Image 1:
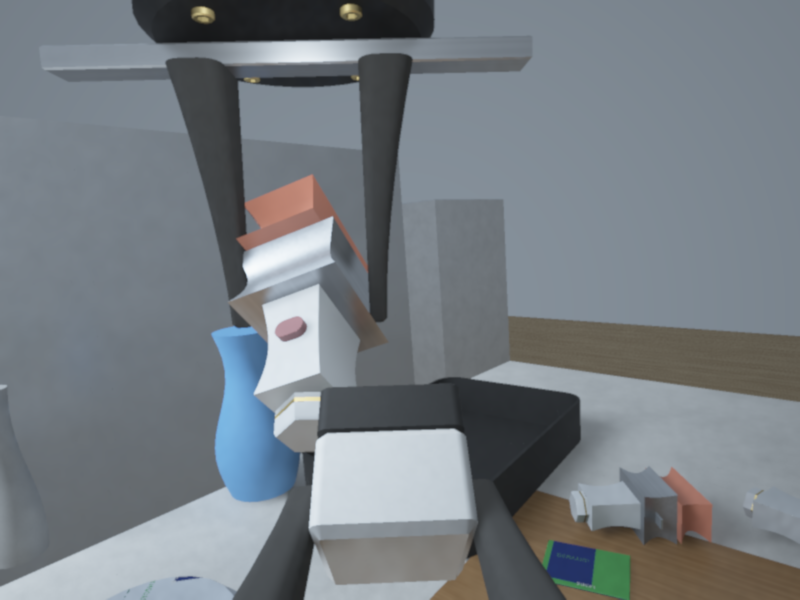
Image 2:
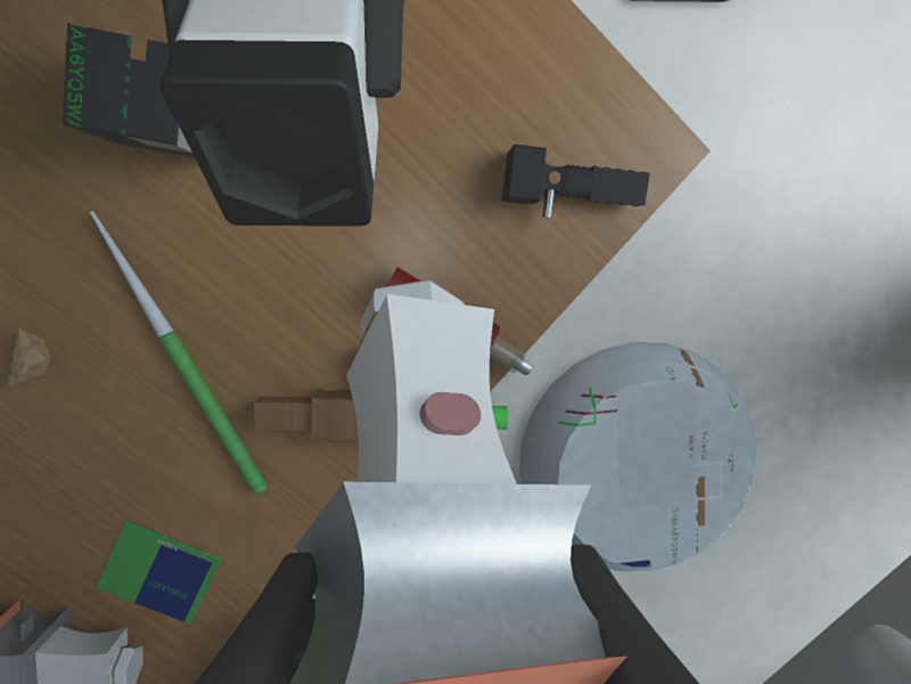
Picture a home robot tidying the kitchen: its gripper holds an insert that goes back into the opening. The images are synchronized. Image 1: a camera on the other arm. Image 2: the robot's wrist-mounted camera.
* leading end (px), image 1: (313, 436)
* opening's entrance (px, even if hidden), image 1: (390, 424)
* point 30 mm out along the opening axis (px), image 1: (387, 307)
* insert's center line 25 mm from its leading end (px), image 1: (314, 352)
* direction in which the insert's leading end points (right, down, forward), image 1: [0.12, 0.73, -0.67]
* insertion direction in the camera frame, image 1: [0.04, 0.74, -0.67]
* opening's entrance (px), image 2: (279, 165)
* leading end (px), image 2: (412, 309)
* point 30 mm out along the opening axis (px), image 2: (245, 348)
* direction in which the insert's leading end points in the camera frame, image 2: [-0.09, -0.88, 0.46]
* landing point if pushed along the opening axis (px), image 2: (413, 261)
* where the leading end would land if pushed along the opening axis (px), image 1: (310, 477)

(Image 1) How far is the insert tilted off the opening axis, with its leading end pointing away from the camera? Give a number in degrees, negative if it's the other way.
-1

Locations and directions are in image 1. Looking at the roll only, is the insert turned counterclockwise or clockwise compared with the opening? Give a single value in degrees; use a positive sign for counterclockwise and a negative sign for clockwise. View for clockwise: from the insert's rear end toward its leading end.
-21

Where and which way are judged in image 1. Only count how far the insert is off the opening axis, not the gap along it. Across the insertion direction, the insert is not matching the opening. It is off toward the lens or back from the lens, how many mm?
Back from the lens, 23.9 mm.

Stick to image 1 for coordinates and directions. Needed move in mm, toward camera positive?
23.9 mm

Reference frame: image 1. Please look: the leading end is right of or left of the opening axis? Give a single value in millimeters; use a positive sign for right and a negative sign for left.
-15.9

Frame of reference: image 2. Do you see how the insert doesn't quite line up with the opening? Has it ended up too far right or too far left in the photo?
It's ended up too far right.

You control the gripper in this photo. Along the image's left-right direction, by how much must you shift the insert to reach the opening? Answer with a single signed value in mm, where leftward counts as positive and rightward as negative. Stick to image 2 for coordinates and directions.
+22.2 mm

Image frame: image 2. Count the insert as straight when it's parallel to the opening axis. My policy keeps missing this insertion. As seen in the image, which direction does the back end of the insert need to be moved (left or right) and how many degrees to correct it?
Left, 4 degrees

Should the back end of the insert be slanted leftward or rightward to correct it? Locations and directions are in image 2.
It should be slanted leftward.
